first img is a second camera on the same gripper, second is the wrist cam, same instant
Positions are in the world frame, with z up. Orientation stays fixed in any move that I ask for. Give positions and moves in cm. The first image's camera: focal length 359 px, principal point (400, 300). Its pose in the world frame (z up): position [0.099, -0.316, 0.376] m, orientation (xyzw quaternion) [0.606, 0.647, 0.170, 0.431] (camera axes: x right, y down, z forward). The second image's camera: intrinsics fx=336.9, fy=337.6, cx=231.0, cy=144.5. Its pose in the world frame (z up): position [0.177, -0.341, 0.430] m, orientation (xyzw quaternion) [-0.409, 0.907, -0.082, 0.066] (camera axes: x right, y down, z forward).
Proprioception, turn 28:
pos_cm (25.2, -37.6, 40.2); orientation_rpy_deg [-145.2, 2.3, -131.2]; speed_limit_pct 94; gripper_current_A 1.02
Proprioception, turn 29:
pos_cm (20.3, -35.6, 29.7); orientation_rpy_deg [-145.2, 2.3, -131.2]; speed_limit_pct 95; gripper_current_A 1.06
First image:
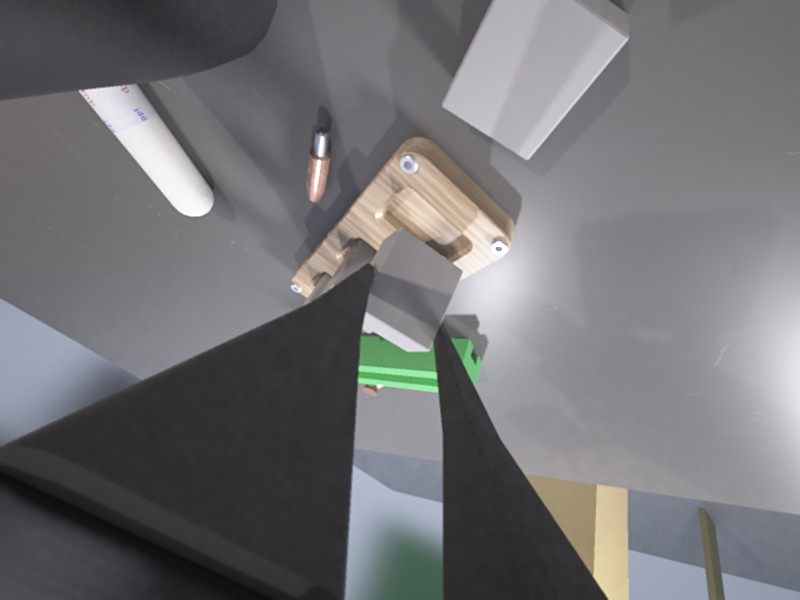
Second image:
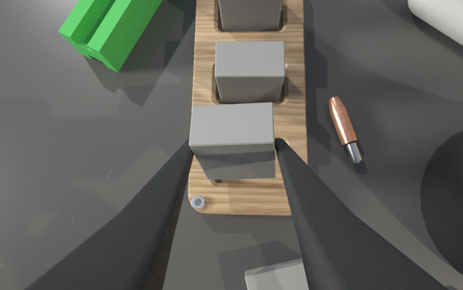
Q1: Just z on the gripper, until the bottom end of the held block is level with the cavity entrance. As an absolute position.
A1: (20.3, -35.6, 28.4)
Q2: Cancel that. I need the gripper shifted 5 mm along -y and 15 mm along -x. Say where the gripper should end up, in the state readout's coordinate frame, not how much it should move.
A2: (18.8, -36.1, 29.7)
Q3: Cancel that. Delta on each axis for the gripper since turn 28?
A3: (-4.9, 2.0, -10.5)
